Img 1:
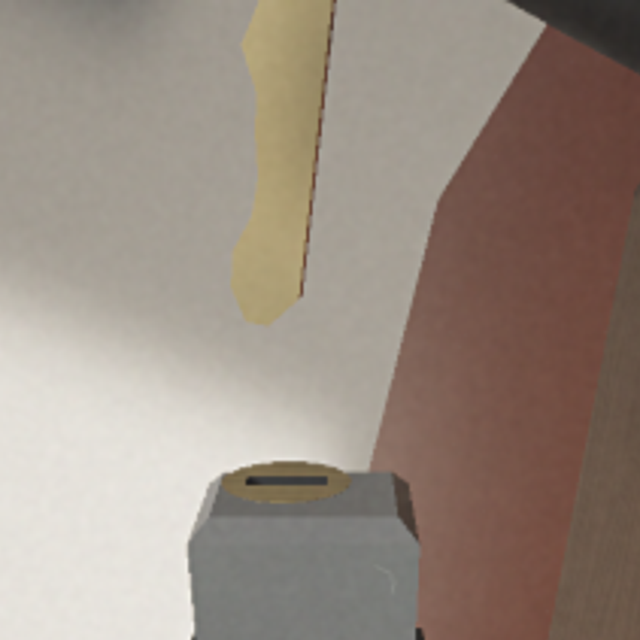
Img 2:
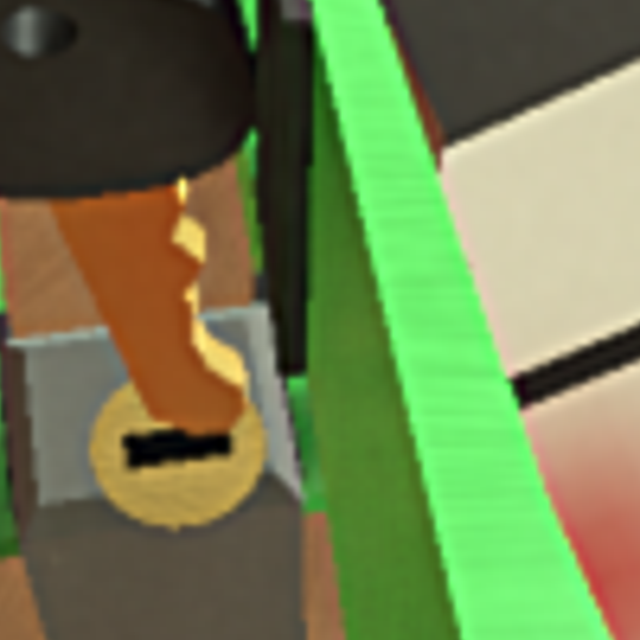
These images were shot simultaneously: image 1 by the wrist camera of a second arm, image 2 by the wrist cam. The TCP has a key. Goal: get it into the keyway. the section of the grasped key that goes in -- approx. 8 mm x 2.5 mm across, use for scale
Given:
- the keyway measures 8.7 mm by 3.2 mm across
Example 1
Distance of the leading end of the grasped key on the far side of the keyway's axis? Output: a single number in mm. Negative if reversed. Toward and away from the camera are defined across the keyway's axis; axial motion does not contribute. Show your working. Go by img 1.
Img 1: tip at (259, 322), keyway at (286, 481)
Img 2: tip at (213, 416), keyway at (177, 445)
Let g be the gap along the axis, d the offset away from img 1's camera, and s the offset to the right in img 1
s ≈ -2.2 mm
In img 1 it looks 16.0 mm out along the axis: 0.95 g + 0.31 d = 16.0
In img 2 it looks 1.7 mm out along the axis: 0.46 g - 0.89 d - 0.08 s = 1.7
Solving: g = 14.9 mm, d = 6.0 mm
Answer: 6.0
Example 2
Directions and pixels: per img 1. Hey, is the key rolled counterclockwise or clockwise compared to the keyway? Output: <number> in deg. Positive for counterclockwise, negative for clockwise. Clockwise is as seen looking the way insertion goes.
-6
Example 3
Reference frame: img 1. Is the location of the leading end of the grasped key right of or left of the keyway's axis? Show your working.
Tip at (259, 322), keyway at (286, 481)
Gap along the axis ≈ 14.9 mm
Pushed straight in, it lands at (265, 464)
Its miss has a component of 20.0 px left
Scale that way ≈ 9.08 px/mm
Offset = 20.0 / 9.08 = 2.2 mm
Answer: Left
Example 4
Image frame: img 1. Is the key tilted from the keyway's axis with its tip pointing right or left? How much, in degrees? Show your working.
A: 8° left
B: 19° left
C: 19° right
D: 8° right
Tip at (259, 322)
20 mm back along its center line: (280, 93)
If it were straight, that would be at (249, 90)
The difference has a component of 31.6 px right
At about 10.8 px/mm, that's 31.6 / 10.8 = 2.9 mm
Its back end leans asin(2.9 / 20) = 8° that way, so its tip points left
Answer: A
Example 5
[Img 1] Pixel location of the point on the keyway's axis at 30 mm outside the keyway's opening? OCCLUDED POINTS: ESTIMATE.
(275, 154)
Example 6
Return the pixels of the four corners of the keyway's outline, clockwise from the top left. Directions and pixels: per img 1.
(247, 476), (327, 476), (326, 485), (244, 485)
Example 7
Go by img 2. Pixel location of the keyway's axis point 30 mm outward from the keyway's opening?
(153, 241)
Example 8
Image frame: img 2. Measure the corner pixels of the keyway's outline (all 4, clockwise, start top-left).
(121, 434), (229, 419), (235, 455), (126, 471)
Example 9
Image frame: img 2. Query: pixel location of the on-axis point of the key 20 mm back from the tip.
(155, 278)
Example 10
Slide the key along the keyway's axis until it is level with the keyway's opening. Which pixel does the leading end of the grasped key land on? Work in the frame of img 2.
(221, 507)
